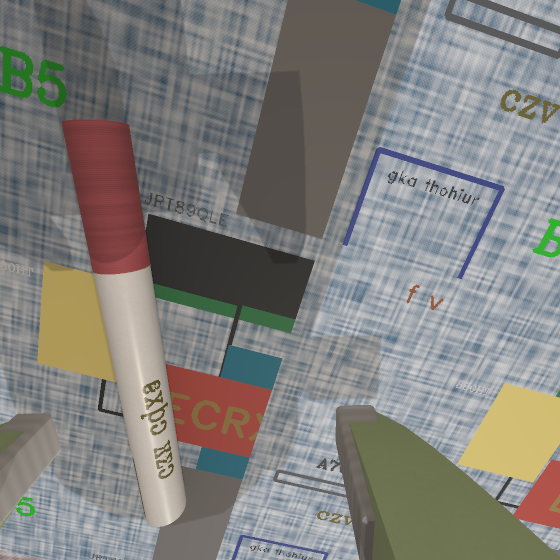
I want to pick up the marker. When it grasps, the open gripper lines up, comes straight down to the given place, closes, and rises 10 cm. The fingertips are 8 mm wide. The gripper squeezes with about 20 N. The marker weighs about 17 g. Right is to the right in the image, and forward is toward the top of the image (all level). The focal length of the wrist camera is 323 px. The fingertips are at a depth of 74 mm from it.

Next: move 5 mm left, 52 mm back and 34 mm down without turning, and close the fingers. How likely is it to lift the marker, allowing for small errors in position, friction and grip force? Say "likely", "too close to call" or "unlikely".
too close to call

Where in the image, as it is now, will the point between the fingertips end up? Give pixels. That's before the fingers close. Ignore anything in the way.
[215, 471]

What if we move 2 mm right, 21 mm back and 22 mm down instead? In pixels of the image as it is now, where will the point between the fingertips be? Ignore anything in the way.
[225, 431]

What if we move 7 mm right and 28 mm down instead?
[241, 361]
